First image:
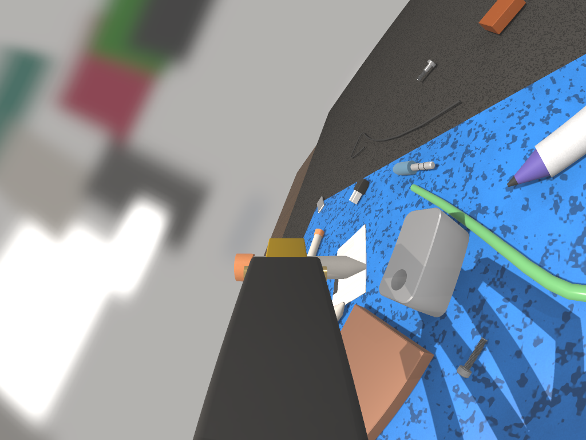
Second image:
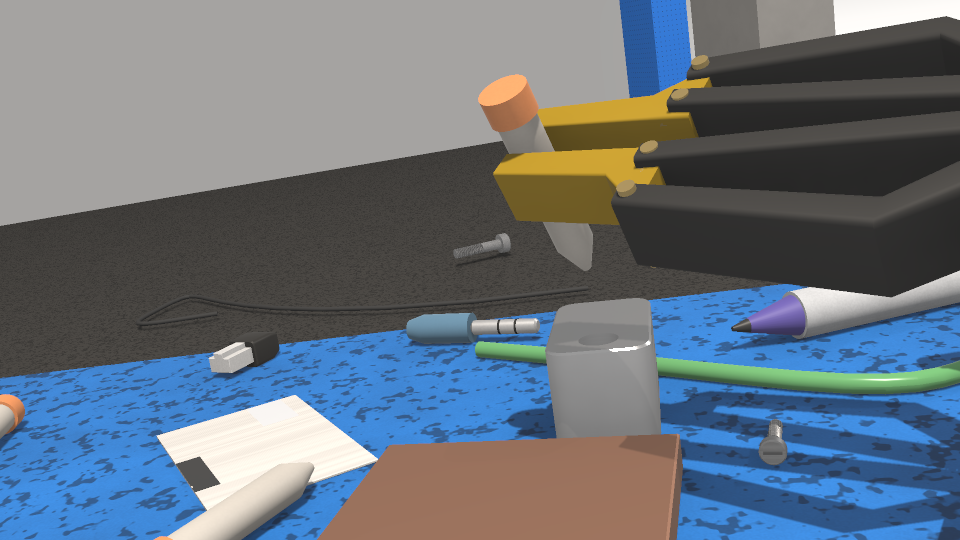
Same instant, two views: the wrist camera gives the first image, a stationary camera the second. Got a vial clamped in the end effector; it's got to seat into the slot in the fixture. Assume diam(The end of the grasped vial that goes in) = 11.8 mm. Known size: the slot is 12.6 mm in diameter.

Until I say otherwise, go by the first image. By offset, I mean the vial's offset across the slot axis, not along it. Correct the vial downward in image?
No
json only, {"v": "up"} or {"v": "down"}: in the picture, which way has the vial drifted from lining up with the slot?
{"v": "down"}
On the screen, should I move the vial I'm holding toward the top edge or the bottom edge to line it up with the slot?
top
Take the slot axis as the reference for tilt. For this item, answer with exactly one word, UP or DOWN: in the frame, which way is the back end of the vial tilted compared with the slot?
DOWN
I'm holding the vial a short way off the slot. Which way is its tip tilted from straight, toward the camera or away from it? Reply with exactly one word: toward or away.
toward
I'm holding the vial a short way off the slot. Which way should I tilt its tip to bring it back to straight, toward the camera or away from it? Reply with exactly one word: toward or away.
away
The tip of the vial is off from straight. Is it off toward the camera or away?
toward
